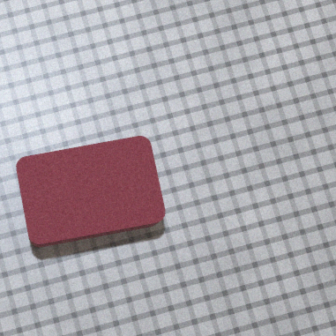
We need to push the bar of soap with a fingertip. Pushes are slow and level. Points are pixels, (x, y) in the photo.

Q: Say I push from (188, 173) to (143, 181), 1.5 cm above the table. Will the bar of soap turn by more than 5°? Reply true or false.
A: false

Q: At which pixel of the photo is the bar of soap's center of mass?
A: (89, 192)

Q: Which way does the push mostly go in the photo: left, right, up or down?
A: left
